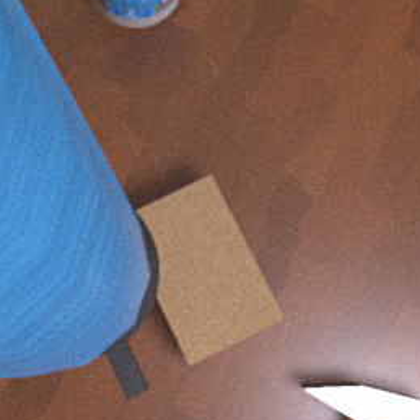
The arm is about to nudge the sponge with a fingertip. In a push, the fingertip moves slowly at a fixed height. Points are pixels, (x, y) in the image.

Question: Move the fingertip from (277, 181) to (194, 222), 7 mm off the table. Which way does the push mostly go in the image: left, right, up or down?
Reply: left

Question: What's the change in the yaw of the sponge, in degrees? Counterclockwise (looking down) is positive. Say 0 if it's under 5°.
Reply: 17
